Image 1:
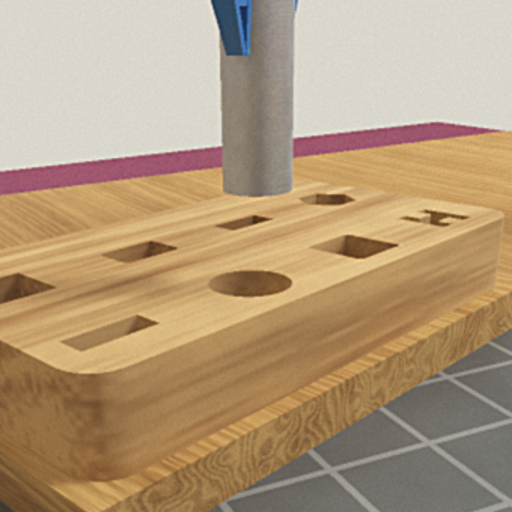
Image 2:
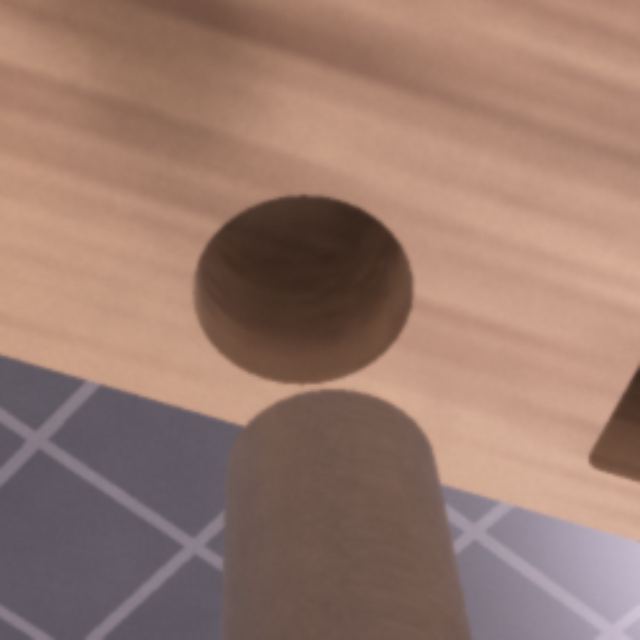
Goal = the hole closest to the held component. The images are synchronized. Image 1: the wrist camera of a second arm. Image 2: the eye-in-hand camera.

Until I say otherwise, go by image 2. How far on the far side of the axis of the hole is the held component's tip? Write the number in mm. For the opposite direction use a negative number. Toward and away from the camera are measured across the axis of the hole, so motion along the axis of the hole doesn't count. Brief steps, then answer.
Image 2: leading end at (331, 476), hole at (302, 292)
Image 1: leading end at (257, 189), hole at (250, 282)
Let g be the gap along the axis, d the offset away from image 2's camera, and s the offset to the right in image 2
s ≈ 1.3 mm
In image 2 it looks 16.2 mm out along the axis: 0.55 g + 0.84 d - 0.01 s = 16.2
In image 1 it looks 25.3 mm out along the axis: 0.95 g - 0.1 d + 0.3 s = 25.3
Solving: g = 26.4 mm, d = 2.0 mm
Final answer: 2.0
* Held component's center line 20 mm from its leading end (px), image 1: (257, 112)
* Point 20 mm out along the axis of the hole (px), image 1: (249, 213)
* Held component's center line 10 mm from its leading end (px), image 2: (338, 561)
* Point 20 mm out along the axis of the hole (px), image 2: (311, 411)
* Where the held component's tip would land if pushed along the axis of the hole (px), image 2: (315, 307)
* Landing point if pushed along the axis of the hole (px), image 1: (258, 282)
